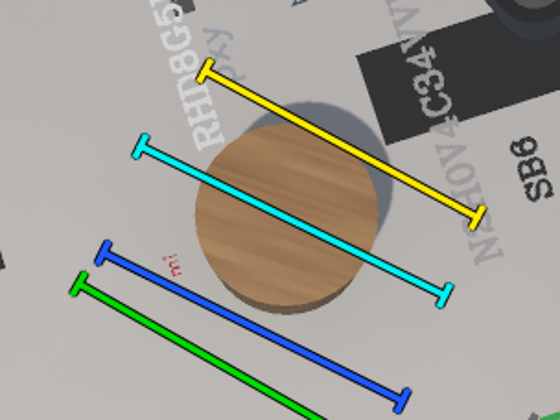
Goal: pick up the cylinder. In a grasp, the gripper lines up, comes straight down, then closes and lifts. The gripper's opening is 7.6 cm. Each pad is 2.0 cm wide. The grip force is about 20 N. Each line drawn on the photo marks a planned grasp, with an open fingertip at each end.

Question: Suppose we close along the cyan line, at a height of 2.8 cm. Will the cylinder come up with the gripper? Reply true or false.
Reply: true
